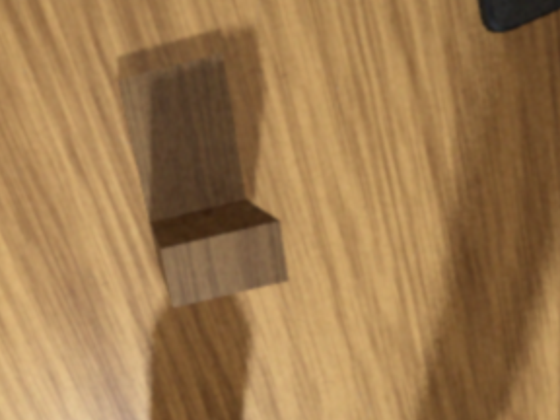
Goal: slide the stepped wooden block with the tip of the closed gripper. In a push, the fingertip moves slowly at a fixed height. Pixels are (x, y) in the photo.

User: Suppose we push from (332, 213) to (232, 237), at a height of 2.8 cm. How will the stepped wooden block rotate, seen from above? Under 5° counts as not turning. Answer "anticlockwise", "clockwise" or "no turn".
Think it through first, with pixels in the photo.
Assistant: In the photo, it goes mostly left.
The center of mass is at (202, 216).
The push's line passes below the center of mass.
Pushing left, below the center of mass, turns it clockwise.
Answer: clockwise
